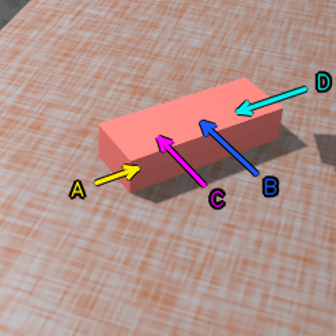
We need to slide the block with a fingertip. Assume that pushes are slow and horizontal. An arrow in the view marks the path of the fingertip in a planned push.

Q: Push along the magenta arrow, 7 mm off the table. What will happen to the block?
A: It slides, and turns clockwise by about 40° (seen from above).
